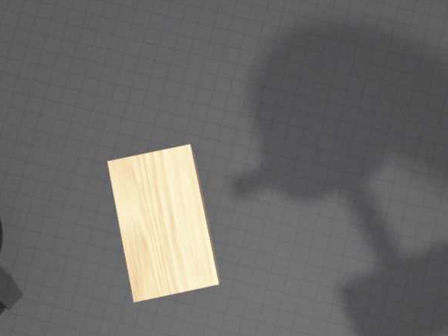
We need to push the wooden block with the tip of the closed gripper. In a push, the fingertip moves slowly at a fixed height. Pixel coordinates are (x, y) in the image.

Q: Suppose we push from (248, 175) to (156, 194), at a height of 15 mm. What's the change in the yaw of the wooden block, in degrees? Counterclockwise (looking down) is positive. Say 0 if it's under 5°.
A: 33
